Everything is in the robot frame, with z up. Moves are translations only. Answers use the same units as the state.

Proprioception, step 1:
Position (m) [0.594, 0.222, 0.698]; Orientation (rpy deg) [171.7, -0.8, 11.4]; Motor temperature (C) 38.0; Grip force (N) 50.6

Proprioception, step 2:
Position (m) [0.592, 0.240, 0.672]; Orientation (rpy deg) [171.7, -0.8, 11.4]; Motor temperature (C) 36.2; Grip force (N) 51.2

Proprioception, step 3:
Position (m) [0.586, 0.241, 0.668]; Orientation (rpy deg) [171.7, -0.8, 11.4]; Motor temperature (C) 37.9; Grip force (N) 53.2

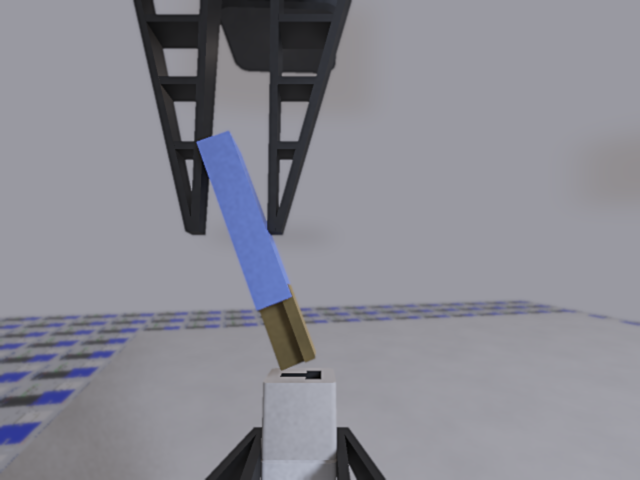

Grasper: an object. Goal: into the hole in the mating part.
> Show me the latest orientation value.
[171.7, -0.8, 11.4]
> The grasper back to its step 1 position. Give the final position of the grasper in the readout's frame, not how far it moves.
[0.594, 0.222, 0.698]
